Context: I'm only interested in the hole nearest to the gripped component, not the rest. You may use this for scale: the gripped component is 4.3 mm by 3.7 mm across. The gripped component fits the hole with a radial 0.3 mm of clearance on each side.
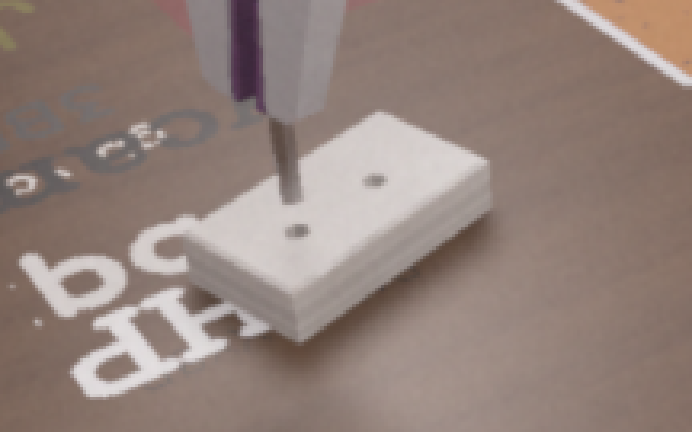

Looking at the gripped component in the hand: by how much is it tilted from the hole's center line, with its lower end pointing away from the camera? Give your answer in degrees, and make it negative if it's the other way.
0
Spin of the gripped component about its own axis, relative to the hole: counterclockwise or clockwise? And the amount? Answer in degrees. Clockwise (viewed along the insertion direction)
Can't tell exactly from this view: somewhere between 7° clockwise and 44° counterclockwise. I'd look again from closer, or from another side.
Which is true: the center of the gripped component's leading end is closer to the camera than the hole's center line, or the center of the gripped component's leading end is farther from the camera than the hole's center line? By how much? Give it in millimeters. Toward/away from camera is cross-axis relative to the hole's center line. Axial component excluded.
Farther, 0.8 mm
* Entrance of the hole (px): (297, 231)
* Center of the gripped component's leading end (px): (291, 199)
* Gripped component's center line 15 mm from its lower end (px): (281, 126)
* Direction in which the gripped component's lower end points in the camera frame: [0.01, 0.79, 0.61]
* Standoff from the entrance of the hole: 6.2 mm
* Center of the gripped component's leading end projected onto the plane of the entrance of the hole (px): (296, 228)
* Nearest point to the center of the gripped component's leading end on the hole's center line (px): (292, 202)
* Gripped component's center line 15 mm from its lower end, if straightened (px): (281, 126)
